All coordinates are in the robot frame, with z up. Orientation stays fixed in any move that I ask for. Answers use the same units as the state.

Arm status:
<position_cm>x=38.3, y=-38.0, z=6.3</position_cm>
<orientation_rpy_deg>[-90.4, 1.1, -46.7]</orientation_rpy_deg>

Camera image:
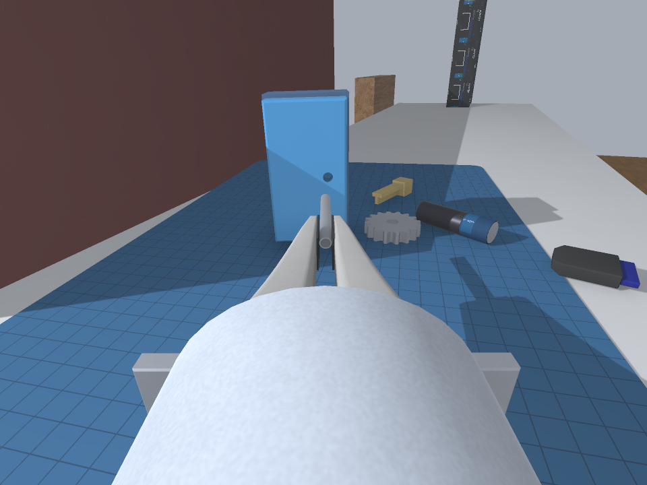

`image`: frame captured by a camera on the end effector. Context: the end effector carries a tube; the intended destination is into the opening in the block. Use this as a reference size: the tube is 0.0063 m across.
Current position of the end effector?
x=38.3, y=-38.0, z=6.3
